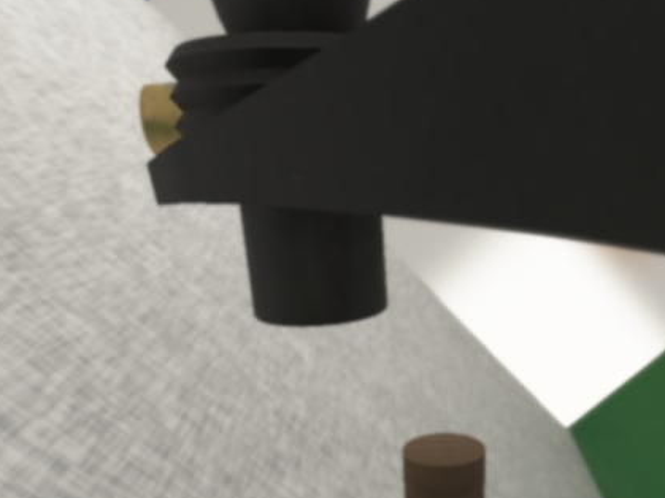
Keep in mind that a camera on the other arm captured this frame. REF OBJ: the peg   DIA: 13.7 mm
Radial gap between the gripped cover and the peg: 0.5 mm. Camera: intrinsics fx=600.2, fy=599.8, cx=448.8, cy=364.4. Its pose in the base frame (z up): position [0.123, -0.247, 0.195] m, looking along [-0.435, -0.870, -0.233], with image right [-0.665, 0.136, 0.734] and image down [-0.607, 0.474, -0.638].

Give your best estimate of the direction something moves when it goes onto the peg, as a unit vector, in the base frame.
[-0.71, 0.22, -0.67]

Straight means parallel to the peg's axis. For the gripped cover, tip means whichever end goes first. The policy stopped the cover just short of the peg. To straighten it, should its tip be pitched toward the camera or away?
Its tip should be pitched toward the camera.

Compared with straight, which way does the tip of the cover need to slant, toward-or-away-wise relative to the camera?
Toward the camera

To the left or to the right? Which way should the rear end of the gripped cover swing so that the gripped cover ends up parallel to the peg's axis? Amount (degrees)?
Right, 1 degree

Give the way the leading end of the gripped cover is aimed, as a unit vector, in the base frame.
[-0.73, 0.18, -0.66]

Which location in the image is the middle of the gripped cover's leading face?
[322, 310]

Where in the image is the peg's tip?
[443, 448]

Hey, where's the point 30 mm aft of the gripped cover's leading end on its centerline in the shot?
[301, 96]

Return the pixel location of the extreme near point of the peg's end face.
[448, 466]

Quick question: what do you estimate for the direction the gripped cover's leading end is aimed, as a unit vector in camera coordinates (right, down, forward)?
[0.03, 0.95, 0.32]

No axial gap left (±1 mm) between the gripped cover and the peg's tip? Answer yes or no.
No

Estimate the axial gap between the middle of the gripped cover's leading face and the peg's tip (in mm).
23 mm

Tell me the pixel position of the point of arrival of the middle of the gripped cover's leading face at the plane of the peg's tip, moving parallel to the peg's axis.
[332, 452]

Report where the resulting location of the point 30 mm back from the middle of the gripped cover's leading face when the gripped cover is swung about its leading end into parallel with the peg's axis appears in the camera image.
[307, 97]

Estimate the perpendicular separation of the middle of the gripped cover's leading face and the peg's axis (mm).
18 mm
